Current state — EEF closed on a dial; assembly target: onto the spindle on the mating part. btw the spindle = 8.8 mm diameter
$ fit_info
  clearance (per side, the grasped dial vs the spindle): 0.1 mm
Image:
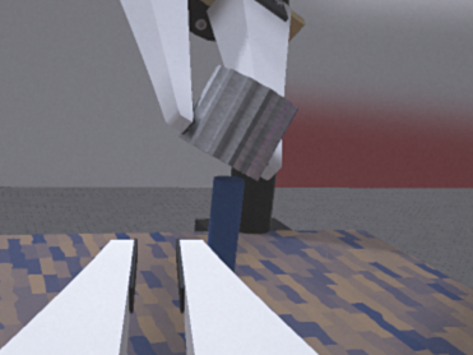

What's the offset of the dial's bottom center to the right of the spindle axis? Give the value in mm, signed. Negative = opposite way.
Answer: -4
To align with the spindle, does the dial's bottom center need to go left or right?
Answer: Right
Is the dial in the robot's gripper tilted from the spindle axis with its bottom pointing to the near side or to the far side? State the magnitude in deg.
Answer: 11° to the near side
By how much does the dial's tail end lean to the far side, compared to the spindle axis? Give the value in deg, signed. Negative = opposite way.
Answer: 11
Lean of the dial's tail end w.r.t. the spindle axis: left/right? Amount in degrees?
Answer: 24° right
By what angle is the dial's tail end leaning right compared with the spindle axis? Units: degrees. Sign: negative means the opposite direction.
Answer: 24
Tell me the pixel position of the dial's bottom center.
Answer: (218, 159)
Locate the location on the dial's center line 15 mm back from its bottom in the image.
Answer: (244, 110)
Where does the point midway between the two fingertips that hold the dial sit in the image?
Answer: (226, 149)
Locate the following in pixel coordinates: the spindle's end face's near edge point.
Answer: (228, 182)
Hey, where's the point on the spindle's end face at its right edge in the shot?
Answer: (244, 180)
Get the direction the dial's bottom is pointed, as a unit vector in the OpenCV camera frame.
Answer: [-0.48, 0.87, 0.14]
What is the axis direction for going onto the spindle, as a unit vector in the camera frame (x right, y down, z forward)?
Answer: [-0.07, 0.95, 0.30]
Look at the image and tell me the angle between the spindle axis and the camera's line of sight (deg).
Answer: 78
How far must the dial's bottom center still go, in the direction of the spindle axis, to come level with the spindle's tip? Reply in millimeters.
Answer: 6 mm
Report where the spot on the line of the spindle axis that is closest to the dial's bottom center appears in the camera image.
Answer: (231, 159)
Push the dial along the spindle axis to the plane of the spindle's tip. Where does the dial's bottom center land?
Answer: (216, 179)
